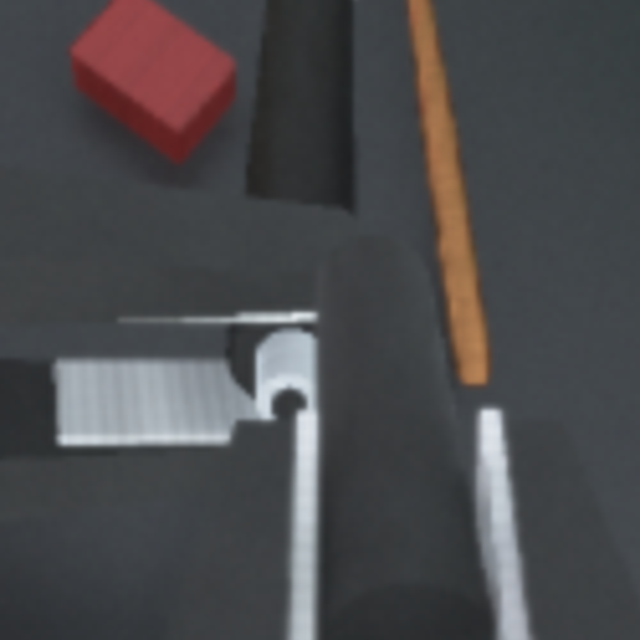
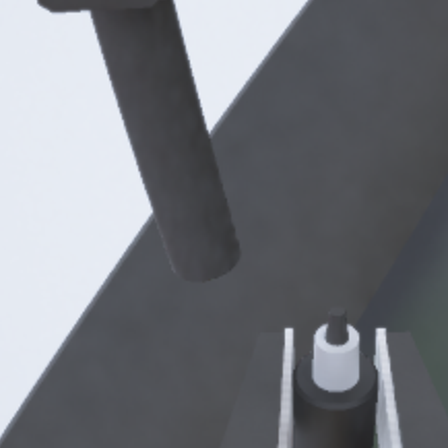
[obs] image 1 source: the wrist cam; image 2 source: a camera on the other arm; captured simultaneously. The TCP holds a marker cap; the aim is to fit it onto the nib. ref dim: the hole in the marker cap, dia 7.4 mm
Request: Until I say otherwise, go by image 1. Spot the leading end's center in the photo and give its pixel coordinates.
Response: x=372, y=289

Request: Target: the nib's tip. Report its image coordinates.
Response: x=287, y=433

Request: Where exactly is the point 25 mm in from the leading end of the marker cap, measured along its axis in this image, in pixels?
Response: x=385, y=413

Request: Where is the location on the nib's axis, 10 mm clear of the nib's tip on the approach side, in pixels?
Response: x=284, y=499

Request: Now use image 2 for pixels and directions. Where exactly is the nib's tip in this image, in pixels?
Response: x=337, y=311

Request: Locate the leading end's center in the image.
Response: x=207, y=260

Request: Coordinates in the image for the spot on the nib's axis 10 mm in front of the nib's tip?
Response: x=339, y=251

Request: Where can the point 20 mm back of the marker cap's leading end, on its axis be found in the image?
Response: x=168, y=133

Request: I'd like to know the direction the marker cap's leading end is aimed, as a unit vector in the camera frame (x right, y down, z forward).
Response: [0.17, 0.85, 0.49]

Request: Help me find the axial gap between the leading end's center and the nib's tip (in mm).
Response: 3.7

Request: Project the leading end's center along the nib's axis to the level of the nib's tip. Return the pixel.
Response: x=209, y=280

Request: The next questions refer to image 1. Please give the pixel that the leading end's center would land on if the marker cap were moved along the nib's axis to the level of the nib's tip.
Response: x=372, y=267

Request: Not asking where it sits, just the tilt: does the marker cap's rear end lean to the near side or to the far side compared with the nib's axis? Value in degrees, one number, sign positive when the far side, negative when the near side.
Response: -9.7

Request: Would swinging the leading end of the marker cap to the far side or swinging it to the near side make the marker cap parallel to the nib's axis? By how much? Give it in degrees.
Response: 9.7 degrees to the near side

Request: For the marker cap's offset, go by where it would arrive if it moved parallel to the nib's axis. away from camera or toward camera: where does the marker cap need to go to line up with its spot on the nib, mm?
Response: away from camera, 17.5 mm

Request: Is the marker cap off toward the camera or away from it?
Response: toward

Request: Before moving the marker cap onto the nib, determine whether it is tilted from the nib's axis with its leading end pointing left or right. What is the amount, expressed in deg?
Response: 1.0 degrees left

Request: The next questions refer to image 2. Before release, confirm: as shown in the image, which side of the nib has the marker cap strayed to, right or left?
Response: Left

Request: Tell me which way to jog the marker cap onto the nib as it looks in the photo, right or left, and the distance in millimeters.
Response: Right, 17.4 millimeters
